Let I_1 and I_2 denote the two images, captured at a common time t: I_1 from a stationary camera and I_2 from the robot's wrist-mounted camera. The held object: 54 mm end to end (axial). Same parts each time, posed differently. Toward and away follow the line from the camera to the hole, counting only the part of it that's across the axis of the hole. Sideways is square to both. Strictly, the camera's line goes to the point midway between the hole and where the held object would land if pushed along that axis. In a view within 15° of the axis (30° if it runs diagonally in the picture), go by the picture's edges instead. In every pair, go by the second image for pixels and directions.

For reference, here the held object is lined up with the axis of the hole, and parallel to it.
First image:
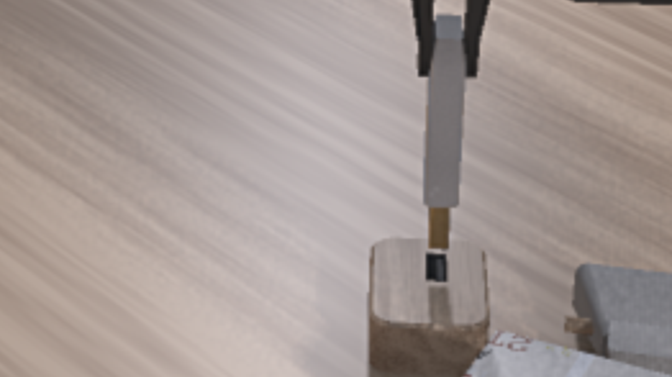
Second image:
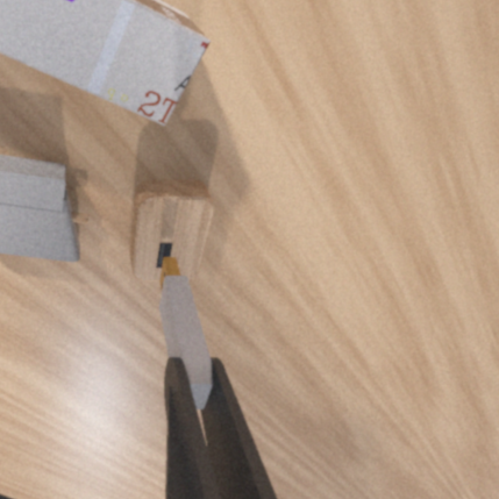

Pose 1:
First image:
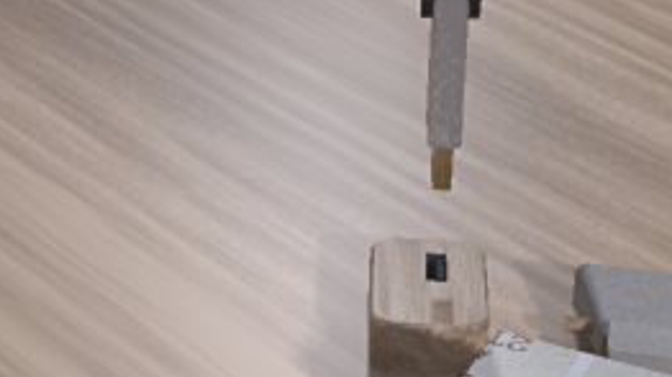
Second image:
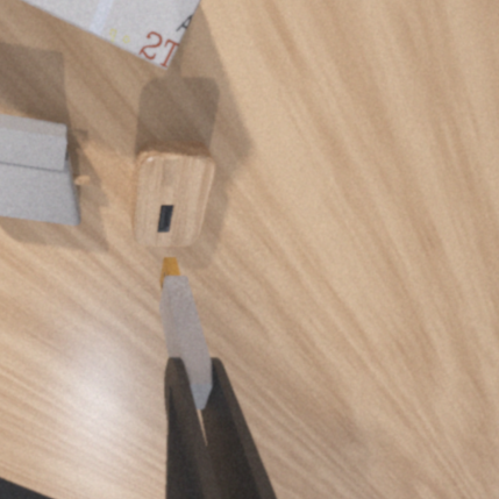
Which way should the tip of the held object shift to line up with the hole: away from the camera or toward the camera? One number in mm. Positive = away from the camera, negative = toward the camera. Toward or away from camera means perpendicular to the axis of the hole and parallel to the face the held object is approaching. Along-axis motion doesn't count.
-9.5
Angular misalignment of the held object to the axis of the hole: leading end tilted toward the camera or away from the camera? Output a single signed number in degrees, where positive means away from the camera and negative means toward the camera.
0
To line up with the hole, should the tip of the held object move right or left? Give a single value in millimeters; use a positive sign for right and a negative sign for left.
3.6
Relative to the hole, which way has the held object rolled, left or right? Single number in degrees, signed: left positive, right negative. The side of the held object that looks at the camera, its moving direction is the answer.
0

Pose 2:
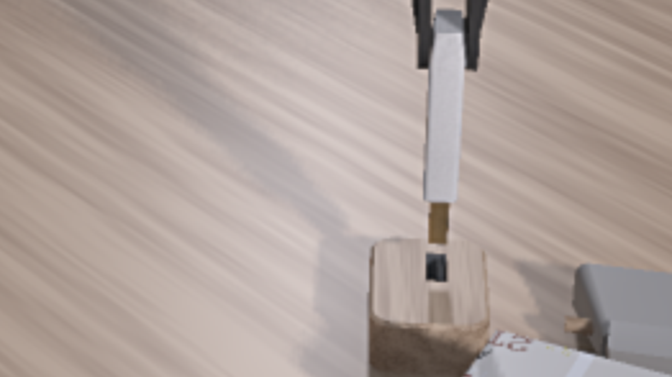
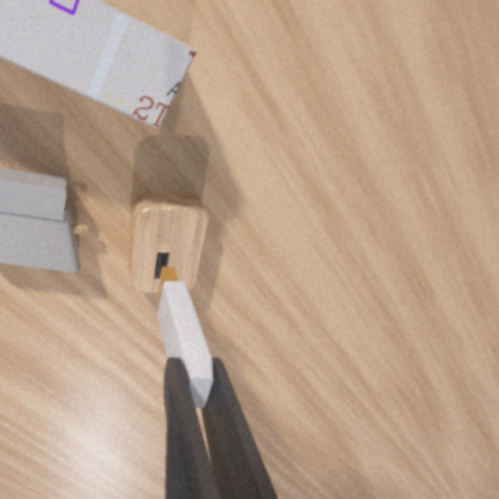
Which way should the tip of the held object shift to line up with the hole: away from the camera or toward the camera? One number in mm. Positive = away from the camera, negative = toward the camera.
-0.1
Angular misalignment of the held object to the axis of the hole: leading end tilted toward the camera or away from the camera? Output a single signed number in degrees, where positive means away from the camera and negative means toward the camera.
0
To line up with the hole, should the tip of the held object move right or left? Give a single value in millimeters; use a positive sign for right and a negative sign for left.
0.0
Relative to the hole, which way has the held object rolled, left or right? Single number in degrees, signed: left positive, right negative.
-2

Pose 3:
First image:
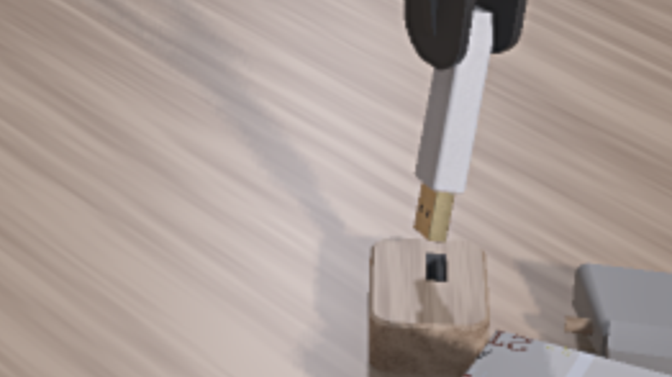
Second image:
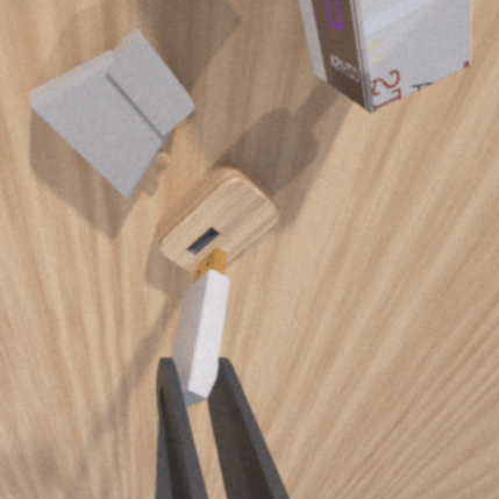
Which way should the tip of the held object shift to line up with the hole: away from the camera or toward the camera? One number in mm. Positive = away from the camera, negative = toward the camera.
-1.9
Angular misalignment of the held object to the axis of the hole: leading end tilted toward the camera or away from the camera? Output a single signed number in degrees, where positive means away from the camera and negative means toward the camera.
-2
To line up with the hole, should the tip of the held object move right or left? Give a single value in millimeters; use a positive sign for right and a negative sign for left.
-0.6
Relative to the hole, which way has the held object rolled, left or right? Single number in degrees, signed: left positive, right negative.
14

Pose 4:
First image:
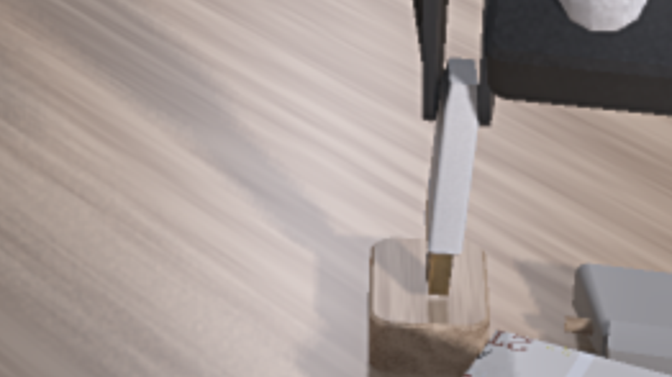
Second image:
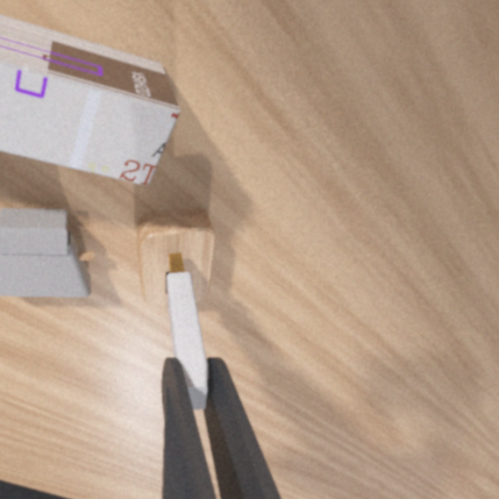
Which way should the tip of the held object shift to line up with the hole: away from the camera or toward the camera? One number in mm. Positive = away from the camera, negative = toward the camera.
12.6
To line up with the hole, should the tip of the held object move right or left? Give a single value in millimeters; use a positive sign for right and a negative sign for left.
-2.5
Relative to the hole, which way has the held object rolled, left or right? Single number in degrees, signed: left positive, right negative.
2
